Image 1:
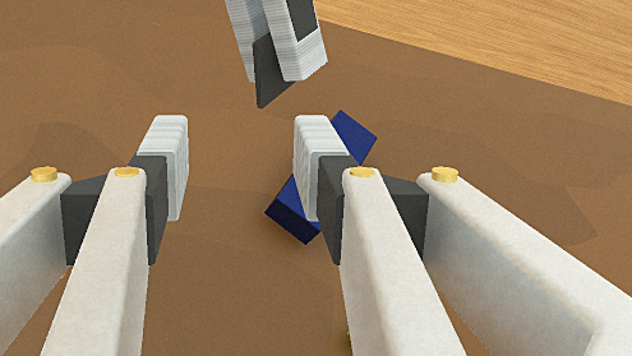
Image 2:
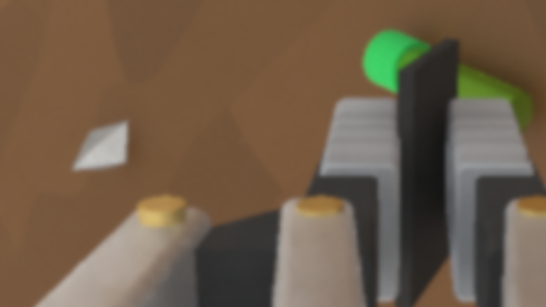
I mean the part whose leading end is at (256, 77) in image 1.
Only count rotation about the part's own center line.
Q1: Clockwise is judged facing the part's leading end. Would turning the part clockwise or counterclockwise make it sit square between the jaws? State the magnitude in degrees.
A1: Counterclockwise, 16°
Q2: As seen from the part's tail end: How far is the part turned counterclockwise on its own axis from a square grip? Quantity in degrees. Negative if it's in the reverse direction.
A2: 16
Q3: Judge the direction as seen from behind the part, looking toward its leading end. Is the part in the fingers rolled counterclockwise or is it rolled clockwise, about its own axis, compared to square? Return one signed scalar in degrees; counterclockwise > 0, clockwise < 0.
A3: 16
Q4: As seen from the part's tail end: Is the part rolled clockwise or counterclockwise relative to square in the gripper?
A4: Counterclockwise
